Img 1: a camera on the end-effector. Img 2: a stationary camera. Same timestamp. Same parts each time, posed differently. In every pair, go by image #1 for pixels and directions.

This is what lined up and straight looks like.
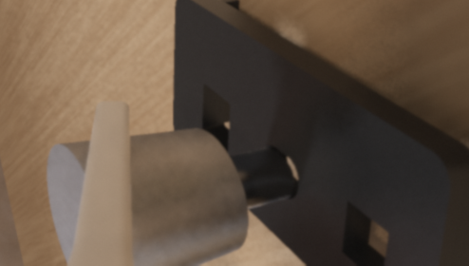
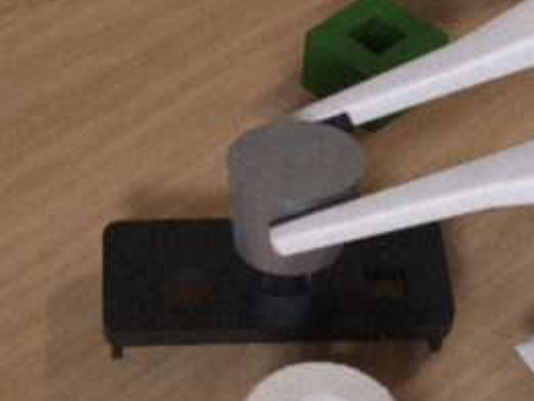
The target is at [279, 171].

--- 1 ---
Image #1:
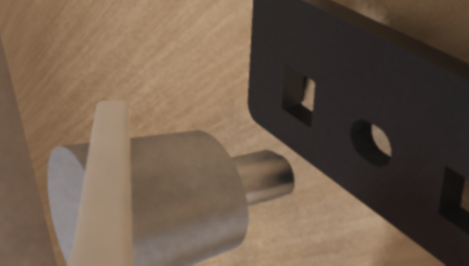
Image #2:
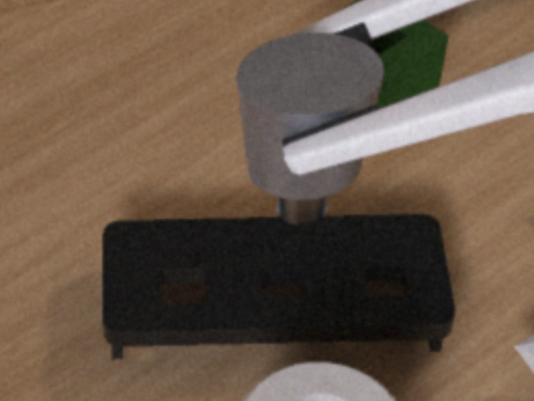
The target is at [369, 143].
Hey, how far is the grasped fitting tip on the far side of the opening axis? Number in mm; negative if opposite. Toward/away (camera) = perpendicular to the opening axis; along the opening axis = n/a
-3
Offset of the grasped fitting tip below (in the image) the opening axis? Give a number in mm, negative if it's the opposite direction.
1
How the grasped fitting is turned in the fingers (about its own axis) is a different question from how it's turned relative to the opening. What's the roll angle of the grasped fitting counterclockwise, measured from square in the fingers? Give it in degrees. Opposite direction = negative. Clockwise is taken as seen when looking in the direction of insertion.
11
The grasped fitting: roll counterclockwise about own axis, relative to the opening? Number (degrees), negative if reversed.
11
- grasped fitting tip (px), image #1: [278, 172]
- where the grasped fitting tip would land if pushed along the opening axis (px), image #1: [378, 145]
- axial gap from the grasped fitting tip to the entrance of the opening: 27 mm

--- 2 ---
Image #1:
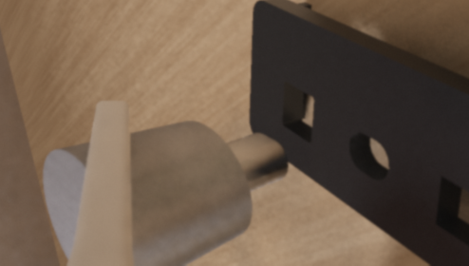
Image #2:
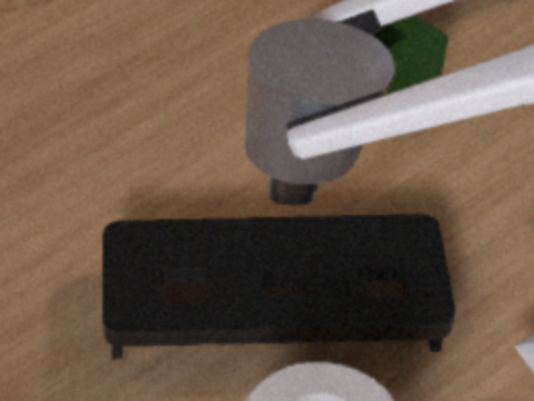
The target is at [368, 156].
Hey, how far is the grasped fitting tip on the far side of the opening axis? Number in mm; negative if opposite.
-4
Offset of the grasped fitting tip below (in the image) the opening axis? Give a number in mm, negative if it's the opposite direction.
-6
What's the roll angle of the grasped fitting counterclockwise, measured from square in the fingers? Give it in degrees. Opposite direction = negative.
5
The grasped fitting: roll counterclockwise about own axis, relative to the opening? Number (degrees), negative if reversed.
2
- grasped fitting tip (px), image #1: [269, 155]
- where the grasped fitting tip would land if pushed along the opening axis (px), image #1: [371, 130]
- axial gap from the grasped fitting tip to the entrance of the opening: 28 mm

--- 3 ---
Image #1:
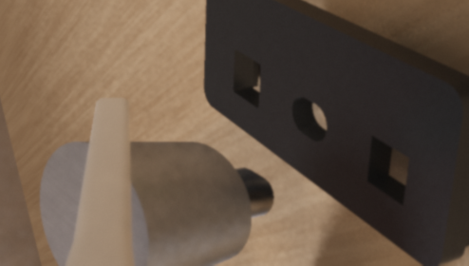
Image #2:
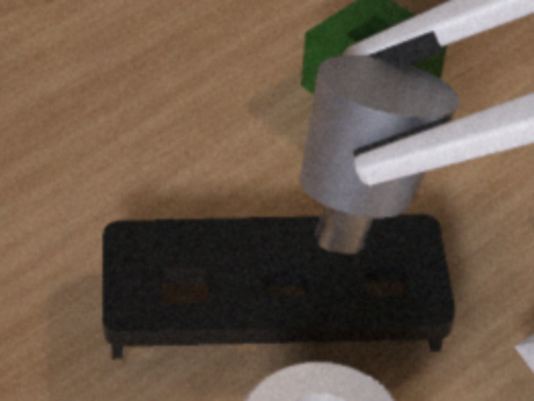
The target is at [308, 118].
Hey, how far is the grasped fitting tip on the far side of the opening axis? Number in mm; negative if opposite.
-6
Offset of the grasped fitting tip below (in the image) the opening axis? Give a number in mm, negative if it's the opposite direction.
13
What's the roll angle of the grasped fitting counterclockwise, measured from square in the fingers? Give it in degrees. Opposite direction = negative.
-1
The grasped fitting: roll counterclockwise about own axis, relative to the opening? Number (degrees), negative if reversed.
-1
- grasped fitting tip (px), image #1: [253, 190]
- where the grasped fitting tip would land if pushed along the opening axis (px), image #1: [337, 167]
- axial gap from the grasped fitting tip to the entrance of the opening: 23 mm

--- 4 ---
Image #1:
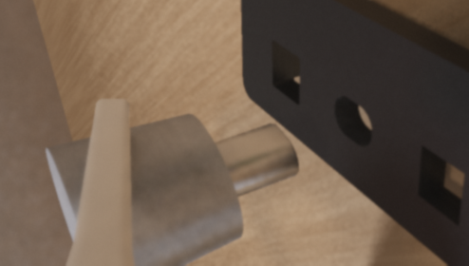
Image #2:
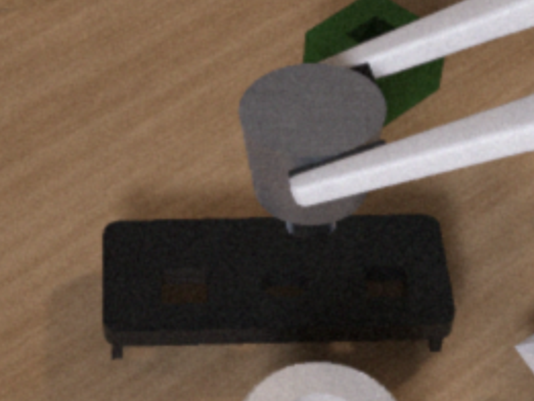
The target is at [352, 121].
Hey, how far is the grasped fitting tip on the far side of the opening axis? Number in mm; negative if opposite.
-6
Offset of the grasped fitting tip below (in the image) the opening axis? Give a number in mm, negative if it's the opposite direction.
2
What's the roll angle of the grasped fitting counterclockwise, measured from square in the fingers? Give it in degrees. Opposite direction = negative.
-6
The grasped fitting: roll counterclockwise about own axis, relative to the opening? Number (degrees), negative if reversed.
-5
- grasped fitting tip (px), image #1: [284, 148]
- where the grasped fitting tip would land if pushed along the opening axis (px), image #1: [368, 124]
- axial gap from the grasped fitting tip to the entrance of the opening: 20 mm
